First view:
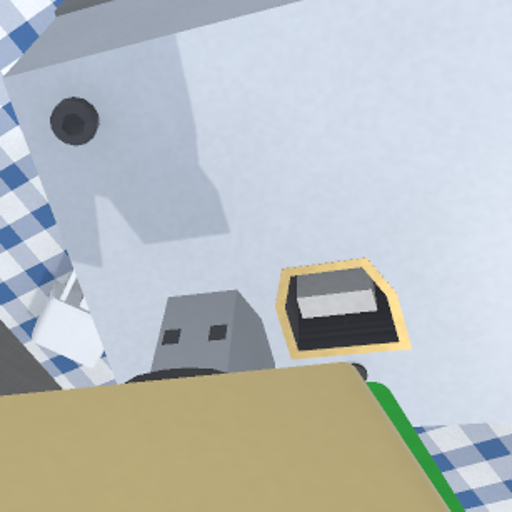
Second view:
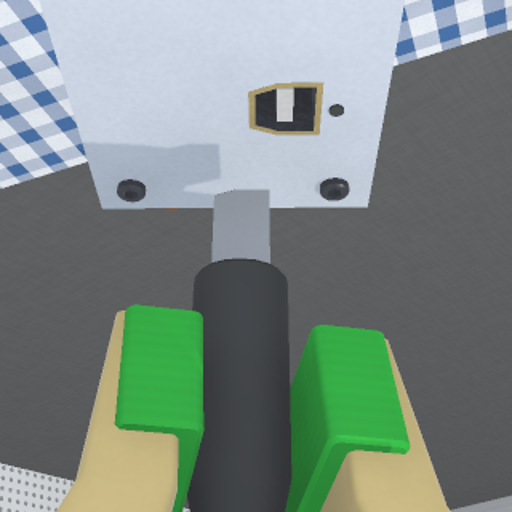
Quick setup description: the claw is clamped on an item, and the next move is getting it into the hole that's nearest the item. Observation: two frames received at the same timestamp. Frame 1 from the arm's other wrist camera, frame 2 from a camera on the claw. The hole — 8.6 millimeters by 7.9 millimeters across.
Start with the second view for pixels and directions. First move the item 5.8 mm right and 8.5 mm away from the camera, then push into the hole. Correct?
No. That move goes the wrong way. Shift the item 5.8 mm right and 8.5 mm towards the camera. Then slide it straight in.
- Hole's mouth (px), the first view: (336, 309)
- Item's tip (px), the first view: (214, 329)
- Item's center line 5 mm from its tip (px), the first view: (208, 369)
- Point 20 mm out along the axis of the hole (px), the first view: (347, 481)
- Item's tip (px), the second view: (242, 205)
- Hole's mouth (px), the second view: (285, 110)
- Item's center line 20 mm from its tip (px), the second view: (239, 340)
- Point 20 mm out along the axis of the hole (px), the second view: (287, 237)
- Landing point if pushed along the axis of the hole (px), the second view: (242, 150)
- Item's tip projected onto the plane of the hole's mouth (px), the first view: (223, 266)
